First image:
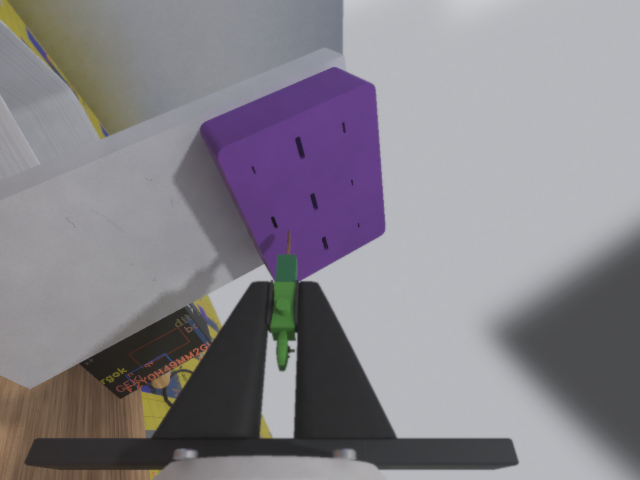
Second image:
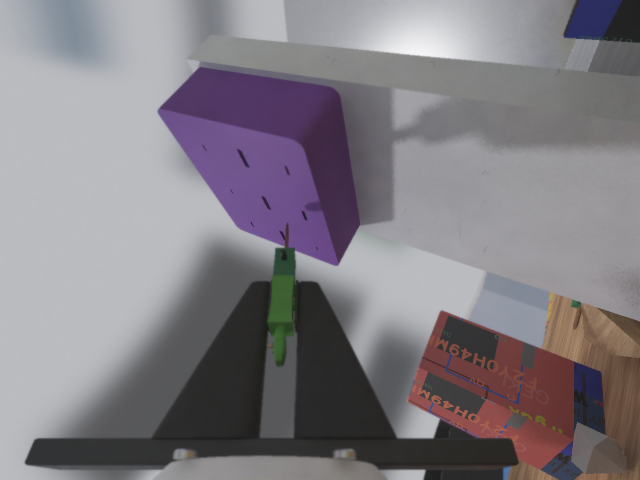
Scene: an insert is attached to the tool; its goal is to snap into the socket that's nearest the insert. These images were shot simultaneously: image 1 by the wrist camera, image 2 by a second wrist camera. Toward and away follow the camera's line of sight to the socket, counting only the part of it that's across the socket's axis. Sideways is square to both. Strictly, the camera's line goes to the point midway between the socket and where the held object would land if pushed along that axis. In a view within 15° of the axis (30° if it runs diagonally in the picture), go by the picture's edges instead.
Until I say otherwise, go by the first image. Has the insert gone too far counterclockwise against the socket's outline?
No
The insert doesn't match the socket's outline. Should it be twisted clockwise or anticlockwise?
anticlockwise
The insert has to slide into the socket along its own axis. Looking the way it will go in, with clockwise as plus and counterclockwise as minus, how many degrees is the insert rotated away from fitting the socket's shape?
+10°
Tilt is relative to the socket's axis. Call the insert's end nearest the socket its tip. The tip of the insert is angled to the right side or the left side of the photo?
It is angled to the right side.
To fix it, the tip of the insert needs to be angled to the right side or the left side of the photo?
It needs to be angled to the left side.
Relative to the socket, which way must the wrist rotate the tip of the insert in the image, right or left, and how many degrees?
Left, 30 degrees
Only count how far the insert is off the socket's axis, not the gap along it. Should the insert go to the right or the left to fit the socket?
It should go to the left.
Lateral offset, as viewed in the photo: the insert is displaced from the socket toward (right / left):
Right
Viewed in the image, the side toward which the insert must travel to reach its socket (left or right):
Left
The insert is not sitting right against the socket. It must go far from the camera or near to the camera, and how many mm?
Near to the camera, by 2.4 mm.
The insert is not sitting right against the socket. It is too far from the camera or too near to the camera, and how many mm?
Too far from the camera, by 2.4 mm.
